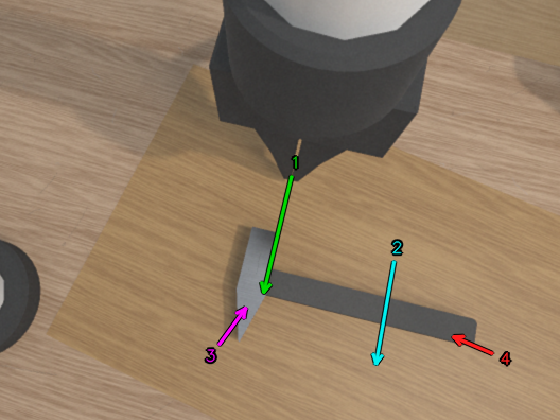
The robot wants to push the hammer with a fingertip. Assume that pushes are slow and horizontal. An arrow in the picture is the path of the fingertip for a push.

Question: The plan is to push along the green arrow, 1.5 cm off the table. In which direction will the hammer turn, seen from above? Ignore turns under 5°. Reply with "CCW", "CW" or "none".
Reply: none
